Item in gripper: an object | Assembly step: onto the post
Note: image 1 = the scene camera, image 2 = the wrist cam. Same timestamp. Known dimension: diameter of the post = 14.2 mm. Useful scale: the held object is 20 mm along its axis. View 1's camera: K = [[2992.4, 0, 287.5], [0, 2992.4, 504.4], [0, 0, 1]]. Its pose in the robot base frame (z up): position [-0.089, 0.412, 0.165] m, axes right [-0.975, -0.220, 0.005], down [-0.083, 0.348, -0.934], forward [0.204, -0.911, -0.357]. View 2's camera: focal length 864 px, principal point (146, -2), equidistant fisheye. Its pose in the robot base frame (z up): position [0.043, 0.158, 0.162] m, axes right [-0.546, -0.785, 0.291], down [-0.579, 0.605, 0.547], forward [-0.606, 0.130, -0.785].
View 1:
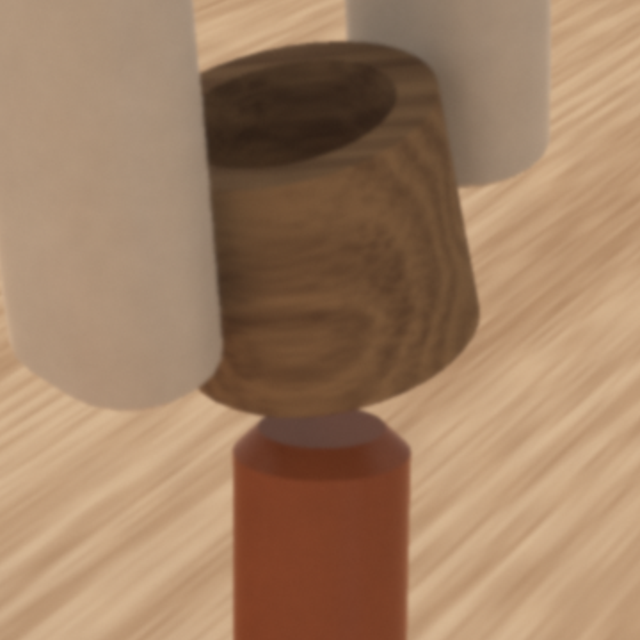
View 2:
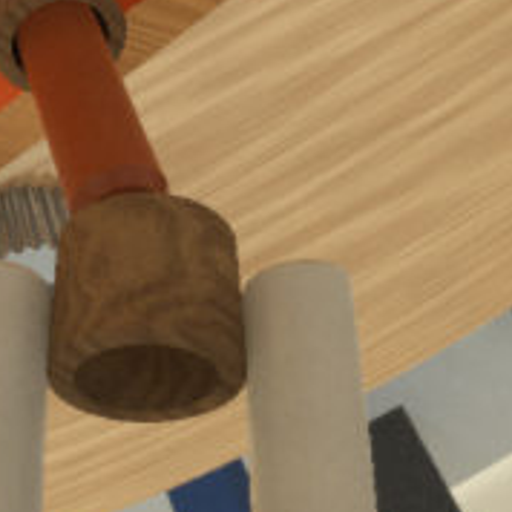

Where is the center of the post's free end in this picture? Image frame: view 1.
(321, 426)

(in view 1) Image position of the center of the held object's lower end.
(332, 337)

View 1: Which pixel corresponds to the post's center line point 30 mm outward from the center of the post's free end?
(325, 52)

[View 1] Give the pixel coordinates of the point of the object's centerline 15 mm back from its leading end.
(296, 169)

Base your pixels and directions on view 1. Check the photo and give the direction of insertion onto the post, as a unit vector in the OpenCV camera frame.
[0.00, 0.93, 0.36]

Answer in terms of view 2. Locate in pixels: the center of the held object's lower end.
(146, 248)

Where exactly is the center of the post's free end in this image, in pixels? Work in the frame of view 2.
(123, 211)

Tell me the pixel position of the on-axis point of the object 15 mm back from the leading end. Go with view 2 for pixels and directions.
(146, 346)

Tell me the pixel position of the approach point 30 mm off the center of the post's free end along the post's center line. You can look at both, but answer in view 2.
(195, 395)

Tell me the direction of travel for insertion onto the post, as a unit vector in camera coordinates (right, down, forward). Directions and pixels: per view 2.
[-0.29, -0.55, 0.79]

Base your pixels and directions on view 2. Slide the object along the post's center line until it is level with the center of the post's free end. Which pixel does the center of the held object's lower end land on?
(131, 210)

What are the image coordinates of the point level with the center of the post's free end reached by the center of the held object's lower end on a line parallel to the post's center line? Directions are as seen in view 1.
(331, 423)

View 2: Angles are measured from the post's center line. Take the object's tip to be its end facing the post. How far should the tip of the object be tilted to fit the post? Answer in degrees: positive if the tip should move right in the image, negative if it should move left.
-17°

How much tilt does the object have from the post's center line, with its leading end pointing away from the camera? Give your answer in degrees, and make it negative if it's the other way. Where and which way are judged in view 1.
13

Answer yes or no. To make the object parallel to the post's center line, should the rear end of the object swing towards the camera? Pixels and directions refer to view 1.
no
